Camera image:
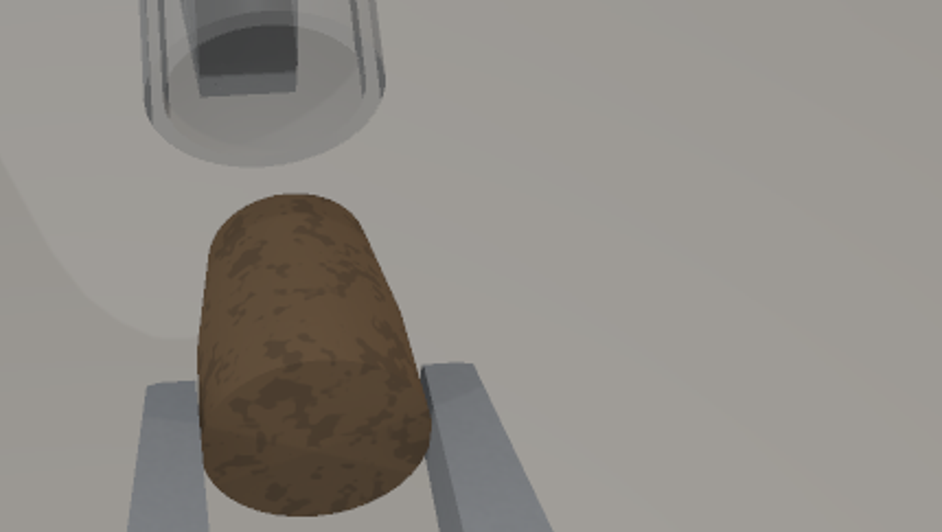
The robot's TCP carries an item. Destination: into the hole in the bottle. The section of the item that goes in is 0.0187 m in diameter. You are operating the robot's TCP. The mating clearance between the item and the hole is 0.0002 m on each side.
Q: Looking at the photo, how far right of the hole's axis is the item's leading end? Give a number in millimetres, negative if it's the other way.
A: 1

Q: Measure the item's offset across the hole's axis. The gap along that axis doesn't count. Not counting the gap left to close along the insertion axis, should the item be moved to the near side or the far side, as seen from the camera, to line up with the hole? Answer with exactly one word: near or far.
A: near

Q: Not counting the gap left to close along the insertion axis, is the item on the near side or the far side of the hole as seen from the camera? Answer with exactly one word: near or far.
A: far

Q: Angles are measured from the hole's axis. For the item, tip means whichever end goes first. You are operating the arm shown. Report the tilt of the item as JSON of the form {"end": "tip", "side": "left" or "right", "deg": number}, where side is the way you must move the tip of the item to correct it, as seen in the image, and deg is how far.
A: {"end": "tip", "side": "right", "deg": 2}

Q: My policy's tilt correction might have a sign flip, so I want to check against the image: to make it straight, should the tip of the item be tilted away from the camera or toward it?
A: The tip should be tilted toward the camera.

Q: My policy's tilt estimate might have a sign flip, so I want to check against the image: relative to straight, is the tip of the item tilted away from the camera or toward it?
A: The tip is tilted away from the camera.

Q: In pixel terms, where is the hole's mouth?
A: (264, 94)

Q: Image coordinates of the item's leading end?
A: (287, 256)

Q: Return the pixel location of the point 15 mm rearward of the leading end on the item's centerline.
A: (304, 369)

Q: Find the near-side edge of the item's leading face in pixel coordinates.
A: (281, 194)

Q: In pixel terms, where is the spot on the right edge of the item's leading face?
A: (366, 246)

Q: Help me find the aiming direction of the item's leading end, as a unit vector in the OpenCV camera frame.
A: [-0.06, -0.77, 0.63]

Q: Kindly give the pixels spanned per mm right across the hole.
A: 10.6

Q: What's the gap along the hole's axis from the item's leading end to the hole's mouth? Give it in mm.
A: 14 mm

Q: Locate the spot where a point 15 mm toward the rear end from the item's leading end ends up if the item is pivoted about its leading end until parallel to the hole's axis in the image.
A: (300, 396)

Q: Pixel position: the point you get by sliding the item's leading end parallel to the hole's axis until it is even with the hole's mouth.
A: (276, 135)

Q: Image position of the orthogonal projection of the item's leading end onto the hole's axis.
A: (275, 218)
